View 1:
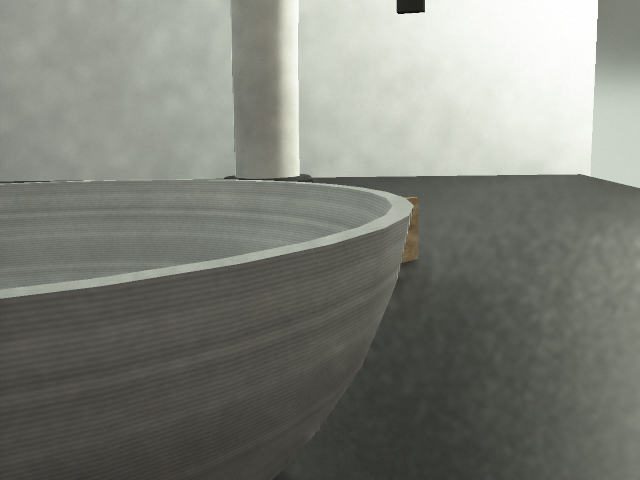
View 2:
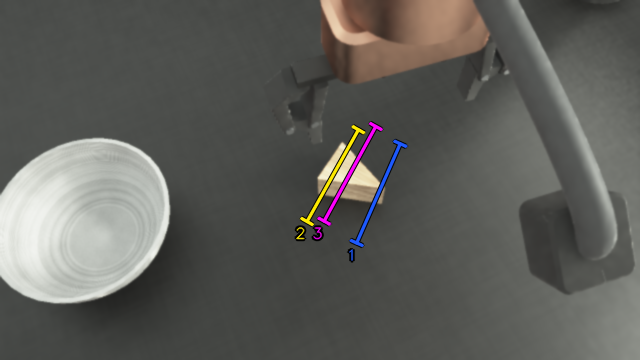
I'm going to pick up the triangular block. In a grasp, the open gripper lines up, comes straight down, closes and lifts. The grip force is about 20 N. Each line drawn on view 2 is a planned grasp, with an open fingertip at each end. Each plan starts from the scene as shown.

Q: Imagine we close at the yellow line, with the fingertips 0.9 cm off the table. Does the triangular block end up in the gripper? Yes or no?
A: Yes

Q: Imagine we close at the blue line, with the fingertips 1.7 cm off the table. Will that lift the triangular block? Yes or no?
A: Yes
